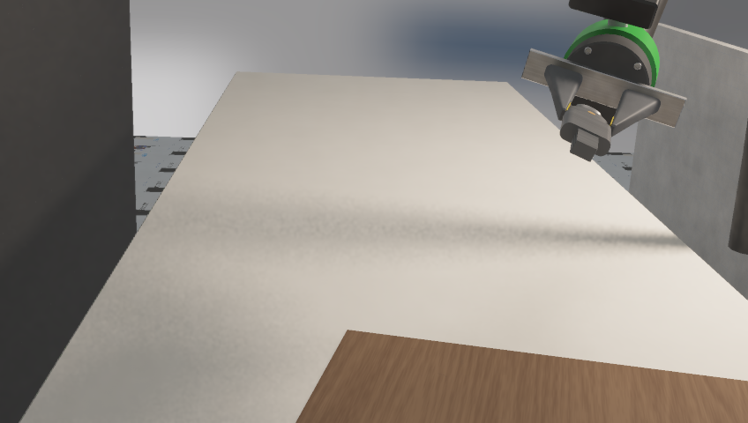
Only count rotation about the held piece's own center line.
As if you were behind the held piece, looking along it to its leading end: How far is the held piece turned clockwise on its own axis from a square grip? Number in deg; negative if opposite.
-9
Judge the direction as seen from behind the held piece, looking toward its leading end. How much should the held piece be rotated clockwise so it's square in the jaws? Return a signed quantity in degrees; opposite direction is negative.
9
